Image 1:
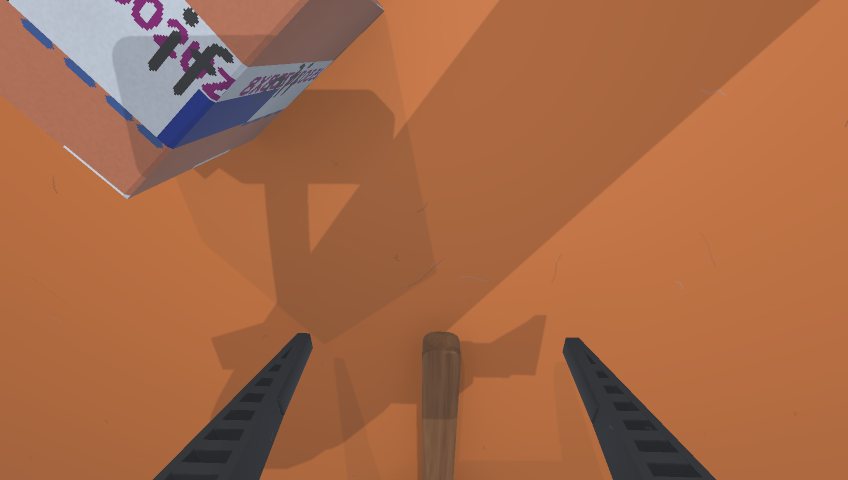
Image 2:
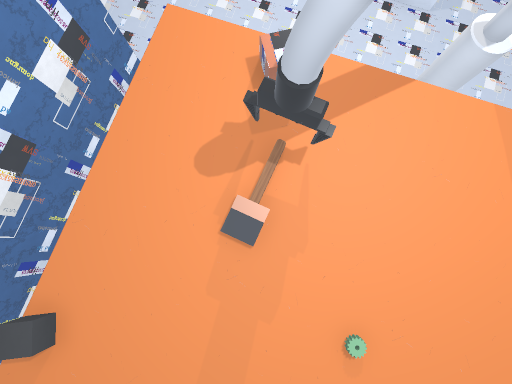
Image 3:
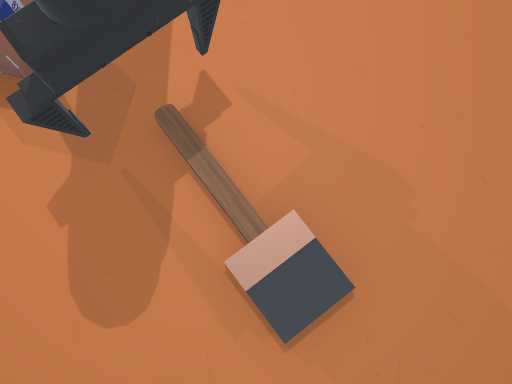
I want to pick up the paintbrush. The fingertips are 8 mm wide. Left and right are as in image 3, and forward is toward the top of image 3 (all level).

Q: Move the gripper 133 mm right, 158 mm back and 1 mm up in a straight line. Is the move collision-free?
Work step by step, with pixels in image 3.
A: Path of the gripper's tip: (144, 90) to (326, 302)
Height above the table: 22 mm to 23 mm
Nothing is in the way.
Answer: Yes
